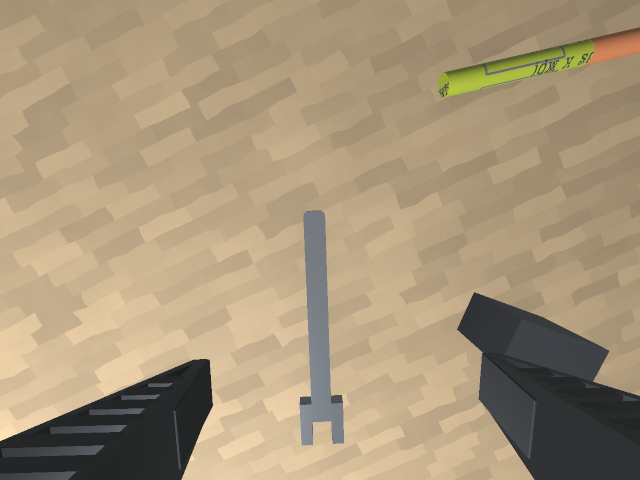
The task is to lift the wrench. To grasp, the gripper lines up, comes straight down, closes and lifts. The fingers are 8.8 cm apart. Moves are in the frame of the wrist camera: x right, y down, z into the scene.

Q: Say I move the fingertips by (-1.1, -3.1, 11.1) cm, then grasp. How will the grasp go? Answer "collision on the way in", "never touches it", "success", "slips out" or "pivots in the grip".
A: never touches it

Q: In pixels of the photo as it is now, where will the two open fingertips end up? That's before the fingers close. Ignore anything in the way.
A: (256, 260) and (377, 259)
